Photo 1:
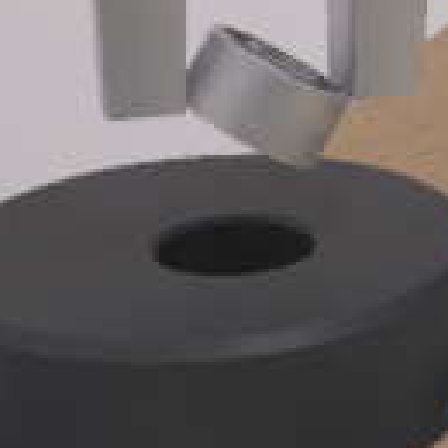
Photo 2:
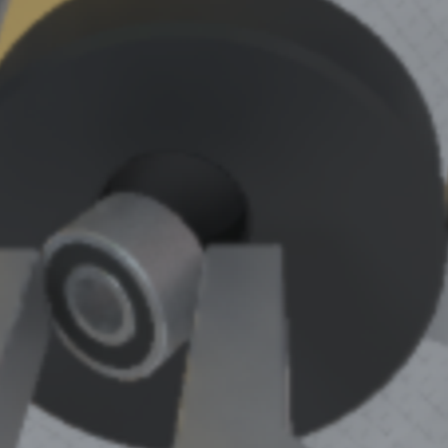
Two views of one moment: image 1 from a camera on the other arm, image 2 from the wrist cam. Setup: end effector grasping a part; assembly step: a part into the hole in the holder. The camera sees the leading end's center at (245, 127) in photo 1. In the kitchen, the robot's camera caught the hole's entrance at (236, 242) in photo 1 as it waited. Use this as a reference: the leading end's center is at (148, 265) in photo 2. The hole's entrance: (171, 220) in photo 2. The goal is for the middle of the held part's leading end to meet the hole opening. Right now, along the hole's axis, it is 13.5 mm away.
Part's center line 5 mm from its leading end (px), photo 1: (268, 85)
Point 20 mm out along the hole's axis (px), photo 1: (235, 60)
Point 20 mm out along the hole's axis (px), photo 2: (145, 334)
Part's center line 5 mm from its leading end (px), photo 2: (117, 290)
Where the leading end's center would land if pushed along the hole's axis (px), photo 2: (165, 192)
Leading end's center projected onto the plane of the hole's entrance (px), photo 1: (245, 254)
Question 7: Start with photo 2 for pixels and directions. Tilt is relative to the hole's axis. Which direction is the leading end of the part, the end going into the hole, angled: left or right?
right
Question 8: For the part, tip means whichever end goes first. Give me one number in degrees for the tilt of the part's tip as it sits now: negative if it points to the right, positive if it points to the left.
-29°
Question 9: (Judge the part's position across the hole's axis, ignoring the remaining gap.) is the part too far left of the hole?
yes
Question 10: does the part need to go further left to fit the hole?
no
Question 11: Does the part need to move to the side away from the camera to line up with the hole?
Yes
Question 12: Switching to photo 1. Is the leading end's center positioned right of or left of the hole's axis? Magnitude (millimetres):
Right, 1 mm
